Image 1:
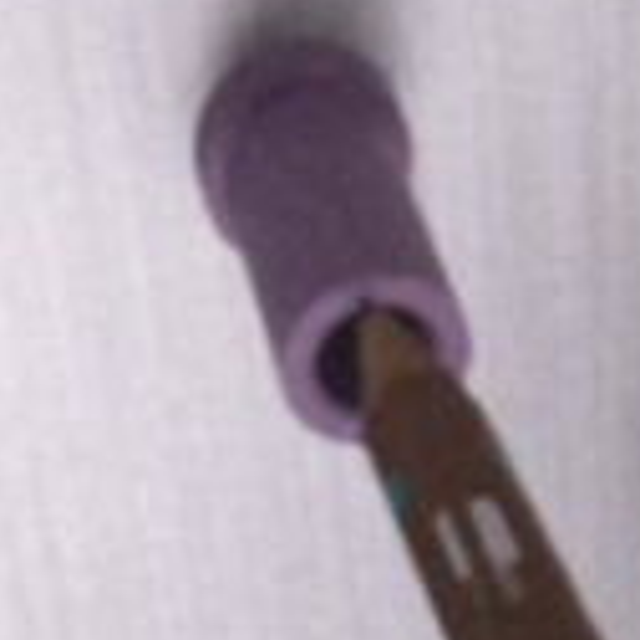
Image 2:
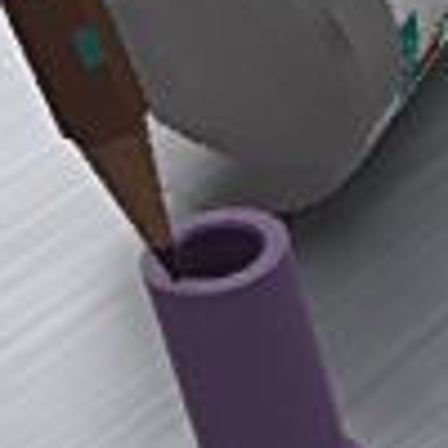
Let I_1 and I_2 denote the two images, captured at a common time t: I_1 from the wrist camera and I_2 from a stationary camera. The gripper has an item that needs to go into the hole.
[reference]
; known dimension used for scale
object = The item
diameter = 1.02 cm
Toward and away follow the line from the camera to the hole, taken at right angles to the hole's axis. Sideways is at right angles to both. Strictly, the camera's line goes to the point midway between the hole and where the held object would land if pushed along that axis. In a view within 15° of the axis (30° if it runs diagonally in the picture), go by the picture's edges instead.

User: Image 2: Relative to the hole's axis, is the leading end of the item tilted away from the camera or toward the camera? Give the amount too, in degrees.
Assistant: 2° away

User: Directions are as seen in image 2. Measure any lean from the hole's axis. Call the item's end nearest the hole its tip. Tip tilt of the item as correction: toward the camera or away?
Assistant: As correction, the tip should be tilted 2° toward the camera.

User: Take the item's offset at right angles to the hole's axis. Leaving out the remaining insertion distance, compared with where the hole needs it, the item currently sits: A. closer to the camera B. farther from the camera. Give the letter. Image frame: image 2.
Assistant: A

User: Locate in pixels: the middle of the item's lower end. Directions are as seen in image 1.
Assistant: (363, 300)

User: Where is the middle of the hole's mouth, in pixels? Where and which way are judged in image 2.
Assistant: (214, 250)

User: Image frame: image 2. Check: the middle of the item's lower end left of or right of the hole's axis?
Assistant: left

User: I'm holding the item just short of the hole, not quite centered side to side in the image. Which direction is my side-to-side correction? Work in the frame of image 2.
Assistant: Rightward.

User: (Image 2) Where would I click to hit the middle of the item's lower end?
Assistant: (176, 279)

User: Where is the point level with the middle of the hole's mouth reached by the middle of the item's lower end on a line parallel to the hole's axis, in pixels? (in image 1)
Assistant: (363, 299)

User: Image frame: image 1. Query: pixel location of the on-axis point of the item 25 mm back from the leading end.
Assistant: (422, 425)

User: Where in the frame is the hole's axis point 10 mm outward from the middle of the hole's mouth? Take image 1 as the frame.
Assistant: (396, 420)

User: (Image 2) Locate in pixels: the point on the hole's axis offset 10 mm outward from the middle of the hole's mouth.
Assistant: (194, 183)

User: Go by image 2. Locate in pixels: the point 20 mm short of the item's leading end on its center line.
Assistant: (118, 149)

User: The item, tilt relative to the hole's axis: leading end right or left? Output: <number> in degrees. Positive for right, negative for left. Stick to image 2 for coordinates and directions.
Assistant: 5

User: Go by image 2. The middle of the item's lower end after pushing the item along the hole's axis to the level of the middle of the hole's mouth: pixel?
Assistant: (176, 280)

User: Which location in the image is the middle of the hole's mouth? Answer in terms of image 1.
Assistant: (375, 361)

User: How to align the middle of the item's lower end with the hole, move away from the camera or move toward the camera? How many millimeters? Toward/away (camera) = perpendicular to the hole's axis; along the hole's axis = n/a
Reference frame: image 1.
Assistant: 7 mm away
